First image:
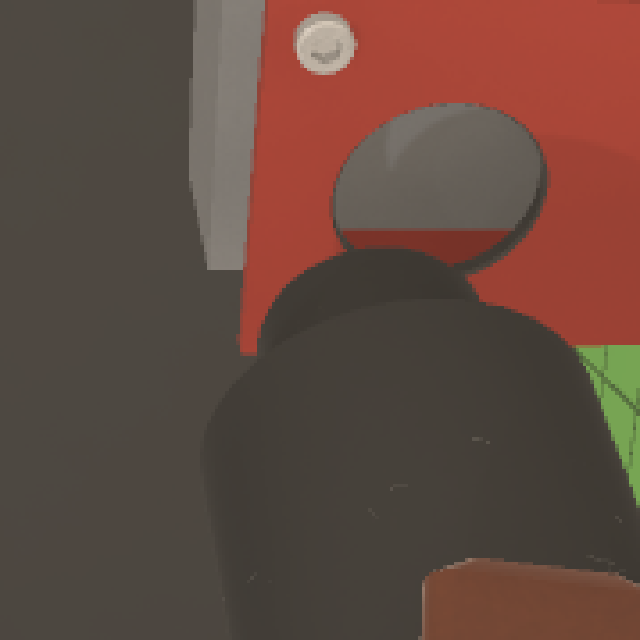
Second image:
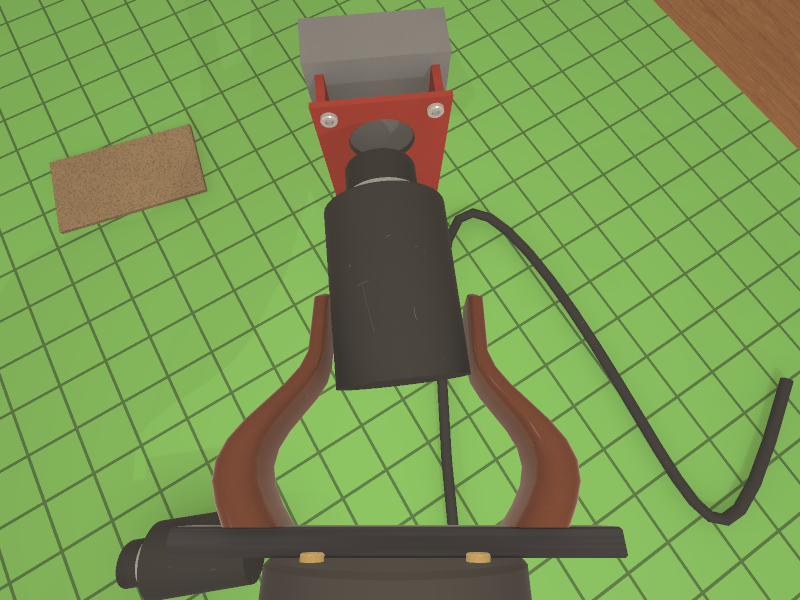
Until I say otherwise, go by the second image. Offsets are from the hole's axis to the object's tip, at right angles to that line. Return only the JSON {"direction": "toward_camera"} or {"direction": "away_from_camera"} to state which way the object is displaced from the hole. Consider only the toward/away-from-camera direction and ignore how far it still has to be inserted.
{"direction": "toward_camera"}

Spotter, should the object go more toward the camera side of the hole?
No

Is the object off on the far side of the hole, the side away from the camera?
No

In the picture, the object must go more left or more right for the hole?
More right
